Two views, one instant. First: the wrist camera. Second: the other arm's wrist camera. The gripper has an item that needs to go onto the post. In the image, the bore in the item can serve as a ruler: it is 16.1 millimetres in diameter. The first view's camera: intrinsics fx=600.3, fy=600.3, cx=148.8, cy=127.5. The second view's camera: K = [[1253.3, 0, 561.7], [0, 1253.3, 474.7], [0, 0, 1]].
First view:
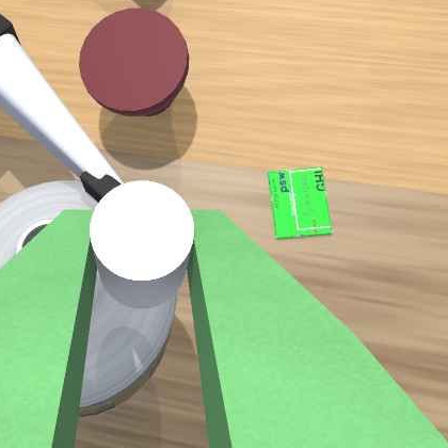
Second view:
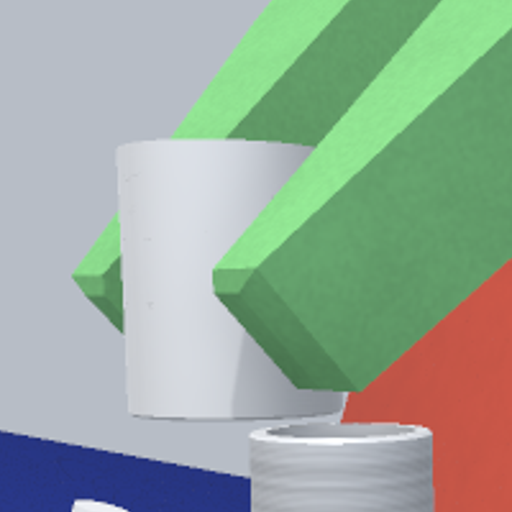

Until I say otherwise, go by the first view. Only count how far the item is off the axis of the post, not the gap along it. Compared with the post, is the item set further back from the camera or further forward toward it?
Further forward

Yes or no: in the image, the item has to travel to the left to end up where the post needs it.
Yes

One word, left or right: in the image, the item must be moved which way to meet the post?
left
